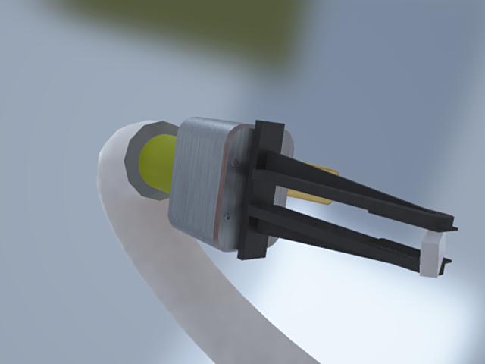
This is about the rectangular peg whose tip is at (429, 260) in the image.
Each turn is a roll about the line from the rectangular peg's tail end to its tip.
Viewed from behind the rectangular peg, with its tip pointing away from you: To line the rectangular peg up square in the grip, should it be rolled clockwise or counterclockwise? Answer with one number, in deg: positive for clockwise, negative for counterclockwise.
-7.5

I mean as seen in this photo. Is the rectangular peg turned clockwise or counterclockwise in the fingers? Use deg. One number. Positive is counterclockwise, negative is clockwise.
7.5
